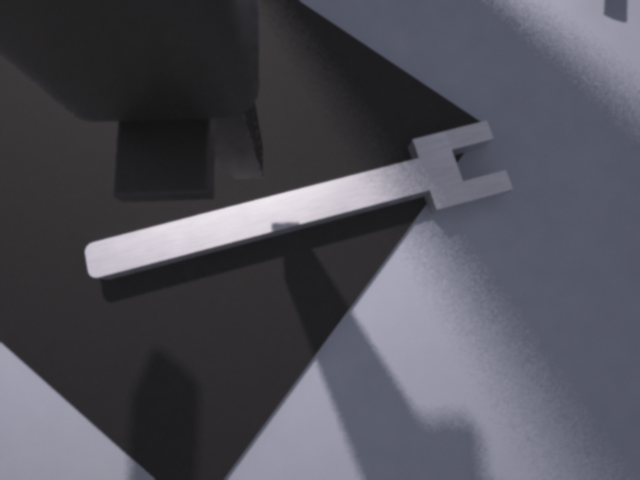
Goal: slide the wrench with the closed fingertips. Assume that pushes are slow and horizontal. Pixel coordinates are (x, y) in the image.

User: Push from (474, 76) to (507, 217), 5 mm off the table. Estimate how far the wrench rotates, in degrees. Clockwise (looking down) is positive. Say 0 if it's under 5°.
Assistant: 23
